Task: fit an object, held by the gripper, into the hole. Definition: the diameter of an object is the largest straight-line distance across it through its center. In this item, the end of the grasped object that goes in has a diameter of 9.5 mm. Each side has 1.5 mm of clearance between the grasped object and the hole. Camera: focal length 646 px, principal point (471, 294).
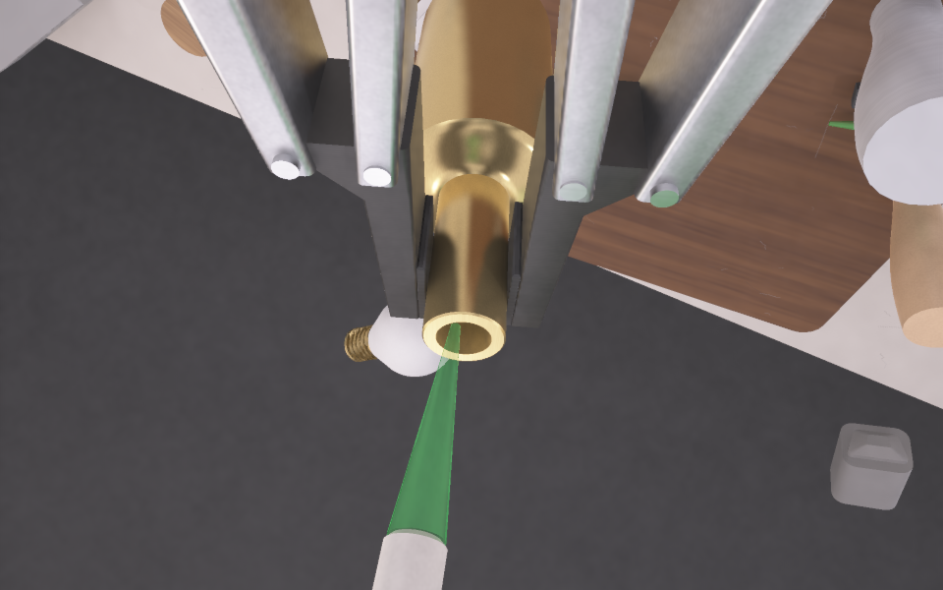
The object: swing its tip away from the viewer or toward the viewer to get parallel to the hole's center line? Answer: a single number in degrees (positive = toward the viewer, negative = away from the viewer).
2
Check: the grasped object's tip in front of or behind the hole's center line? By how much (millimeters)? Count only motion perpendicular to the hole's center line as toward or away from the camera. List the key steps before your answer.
Tip at (455, 325), hole at (463, 338)
Gap along the axis ≈ 5.3 mm
Pushed straight in, it lands at (457, 304)
Its miss has a component of 33.4 px toward the viewer
Scale that way ≈ 2.78 px/mm
Offset = 33.4 / 2.78 = 12.0 mm
Answer: In front, 12.0 mm
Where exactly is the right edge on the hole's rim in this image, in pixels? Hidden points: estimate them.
(491, 340)
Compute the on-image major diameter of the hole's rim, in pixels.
56 px
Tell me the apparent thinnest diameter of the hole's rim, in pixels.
32 px
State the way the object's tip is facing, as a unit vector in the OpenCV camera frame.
[0.13, -0.75, 0.64]
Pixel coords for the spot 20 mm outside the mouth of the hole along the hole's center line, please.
(457, 420)
